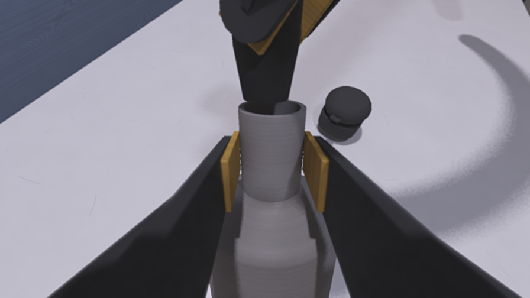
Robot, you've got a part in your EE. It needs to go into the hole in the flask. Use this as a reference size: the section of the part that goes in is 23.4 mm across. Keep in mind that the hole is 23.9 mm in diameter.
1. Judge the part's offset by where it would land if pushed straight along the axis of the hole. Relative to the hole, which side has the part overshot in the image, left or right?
Left
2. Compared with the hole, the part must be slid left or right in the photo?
Right
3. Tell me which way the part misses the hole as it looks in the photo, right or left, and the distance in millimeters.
Left, 2.6 millimeters
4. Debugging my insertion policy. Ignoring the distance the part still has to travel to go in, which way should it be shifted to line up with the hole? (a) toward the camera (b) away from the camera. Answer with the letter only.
b
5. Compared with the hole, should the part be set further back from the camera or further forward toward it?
Further back
